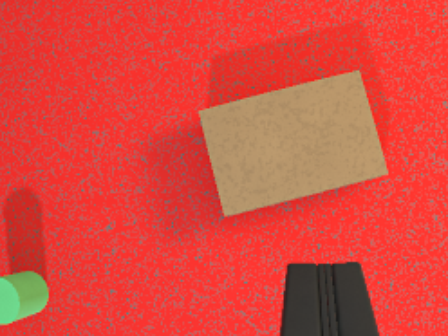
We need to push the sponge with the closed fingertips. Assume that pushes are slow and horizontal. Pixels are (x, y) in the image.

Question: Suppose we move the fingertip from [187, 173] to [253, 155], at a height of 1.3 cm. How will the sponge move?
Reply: It slides along with almost no turn.
